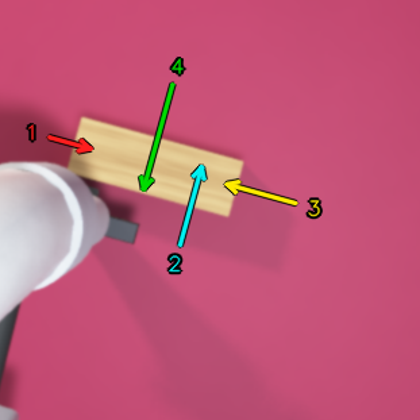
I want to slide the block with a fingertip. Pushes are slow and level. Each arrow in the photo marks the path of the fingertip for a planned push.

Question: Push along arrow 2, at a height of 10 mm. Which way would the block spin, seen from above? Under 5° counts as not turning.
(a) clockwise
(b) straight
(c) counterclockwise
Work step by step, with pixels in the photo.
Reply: The push goes from (180, 245) to (201, 167).
In the photo, it goes mostly up.
The center of mass is at (156, 166).
The push's line passes right of the center of mass.
Pushing up, right of the center of mass, turns it counterclockwise.
Answer: c
